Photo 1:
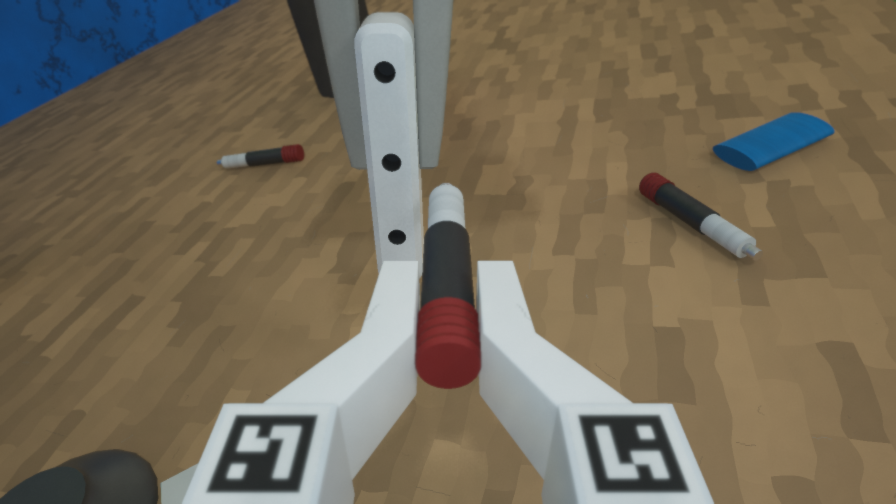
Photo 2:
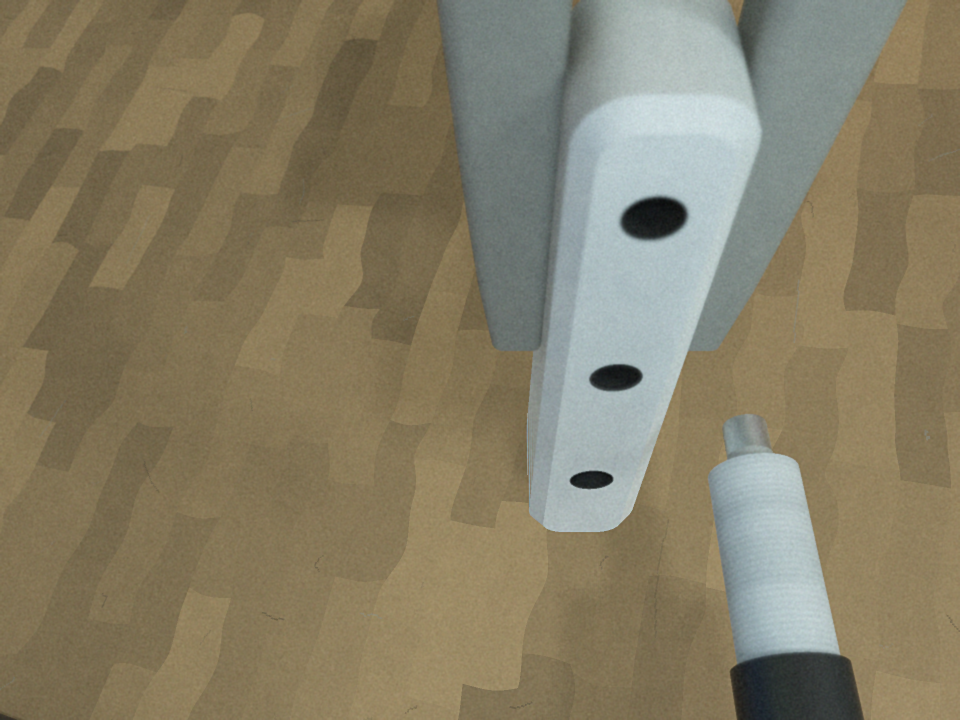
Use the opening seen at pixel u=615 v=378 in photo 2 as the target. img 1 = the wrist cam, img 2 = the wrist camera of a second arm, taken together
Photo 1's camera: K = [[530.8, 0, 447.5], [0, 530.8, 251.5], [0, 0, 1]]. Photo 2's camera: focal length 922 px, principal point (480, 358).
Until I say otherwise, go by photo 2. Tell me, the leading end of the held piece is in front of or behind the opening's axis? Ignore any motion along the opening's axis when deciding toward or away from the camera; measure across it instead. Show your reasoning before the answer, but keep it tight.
Photo 2: tip at (743, 424), opening at (615, 378)
Photo 1: tip at (446, 190), opening at (391, 162)
Let g be the gap along the axis, d the offset away from photo 2's camera, and s the offset to the right in photo 2
s ≈ 13.5 mm
In photo 2 it looks 6.8 mm out along the axis: 0.86 g + 0.51 d - 0.04 s = 6.8
In photo 1 it looks 4.6 mm out along the axis: 0.44 g + 0.79 d - 0.42 s = 4.6
Solving: g = 1.2 mm, d = 12.3 mm
Final answer: behind
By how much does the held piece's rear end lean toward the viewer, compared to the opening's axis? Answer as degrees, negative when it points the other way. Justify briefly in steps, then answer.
Tip at (743, 424)
30 mm back along its center line: (792, 685)
If it were straight, that would be at (789, 686)
The difference has a component of 1.1 px toward the viewer
At about 2.32 px/mm, that's 1.1 / 2.32 = 0.5 mm
Its rear end leans asin(0.5 / 30) = 1° that way, so its tip points away from the viewer
Final answer: 1
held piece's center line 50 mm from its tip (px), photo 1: (447, 291)
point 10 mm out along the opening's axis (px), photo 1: (388, 178)
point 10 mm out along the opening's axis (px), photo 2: (623, 459)
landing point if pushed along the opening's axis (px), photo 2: (742, 416)
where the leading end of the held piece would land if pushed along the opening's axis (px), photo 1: (446, 188)
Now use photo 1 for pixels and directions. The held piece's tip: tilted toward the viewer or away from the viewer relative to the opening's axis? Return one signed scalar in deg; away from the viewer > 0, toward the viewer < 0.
1
